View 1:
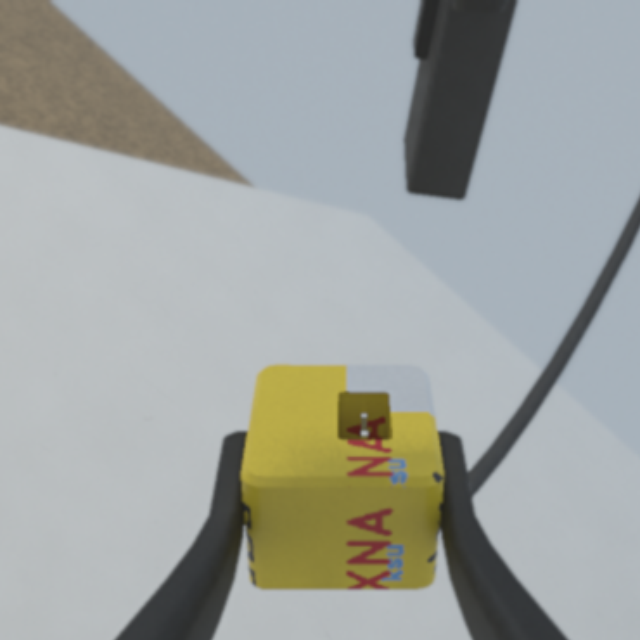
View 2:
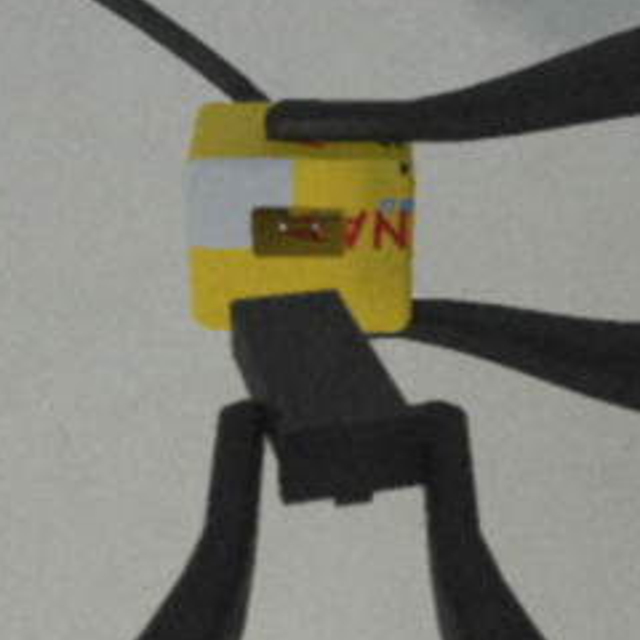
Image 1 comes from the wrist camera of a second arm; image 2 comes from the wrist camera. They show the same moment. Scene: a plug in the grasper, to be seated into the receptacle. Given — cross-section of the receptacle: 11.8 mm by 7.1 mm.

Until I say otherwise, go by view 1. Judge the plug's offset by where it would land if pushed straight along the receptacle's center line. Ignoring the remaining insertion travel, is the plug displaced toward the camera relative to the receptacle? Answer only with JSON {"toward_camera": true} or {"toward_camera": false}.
{"toward_camera": false}

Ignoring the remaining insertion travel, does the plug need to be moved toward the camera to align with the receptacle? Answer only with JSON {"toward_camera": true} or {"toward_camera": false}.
{"toward_camera": true}

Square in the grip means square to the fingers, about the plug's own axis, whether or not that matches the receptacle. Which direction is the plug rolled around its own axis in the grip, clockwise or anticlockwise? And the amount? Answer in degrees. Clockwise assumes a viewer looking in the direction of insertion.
1° anticlockwise

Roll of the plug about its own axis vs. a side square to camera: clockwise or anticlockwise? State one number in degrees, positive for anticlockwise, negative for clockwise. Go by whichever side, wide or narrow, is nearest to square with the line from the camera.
10

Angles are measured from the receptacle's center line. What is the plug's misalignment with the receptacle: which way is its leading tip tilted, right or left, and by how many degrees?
Left, 8 degrees

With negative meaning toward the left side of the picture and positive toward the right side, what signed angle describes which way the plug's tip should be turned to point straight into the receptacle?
+8°
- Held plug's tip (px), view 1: [433, 169]

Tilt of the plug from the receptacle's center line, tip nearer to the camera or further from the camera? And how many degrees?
14° further

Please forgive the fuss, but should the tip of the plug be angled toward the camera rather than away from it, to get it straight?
Yes
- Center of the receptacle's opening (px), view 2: [298, 232]
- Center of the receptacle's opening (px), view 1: [364, 414]
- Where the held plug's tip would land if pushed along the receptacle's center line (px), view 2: [294, 179]
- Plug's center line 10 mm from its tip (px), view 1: [452, 86]
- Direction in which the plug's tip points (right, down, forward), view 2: [-0.28, -0.46, 0.85]
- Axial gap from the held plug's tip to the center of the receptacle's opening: 32.8 mm
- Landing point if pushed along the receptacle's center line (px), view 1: [418, 413]
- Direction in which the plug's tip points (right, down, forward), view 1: [-0.15, 0.65, 0.74]

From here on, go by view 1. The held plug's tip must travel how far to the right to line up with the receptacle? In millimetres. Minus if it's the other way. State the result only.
-7.2

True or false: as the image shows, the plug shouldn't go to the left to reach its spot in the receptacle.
False
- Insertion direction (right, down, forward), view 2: [-0.03, -0.58, 0.82]
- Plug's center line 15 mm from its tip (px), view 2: [318, 387]
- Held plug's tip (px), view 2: [284, 322]
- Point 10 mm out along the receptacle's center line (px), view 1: [365, 348]
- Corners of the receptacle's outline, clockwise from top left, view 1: [337, 391], [389, 391], [393, 440], [337, 440]
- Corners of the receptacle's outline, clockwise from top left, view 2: [250, 206], [346, 207], [345, 258], [252, 257]
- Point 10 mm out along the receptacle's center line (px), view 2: [296, 272]

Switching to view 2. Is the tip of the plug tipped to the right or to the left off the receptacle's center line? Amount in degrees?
14° left

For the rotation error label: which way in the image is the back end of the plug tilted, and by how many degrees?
Right, 14°
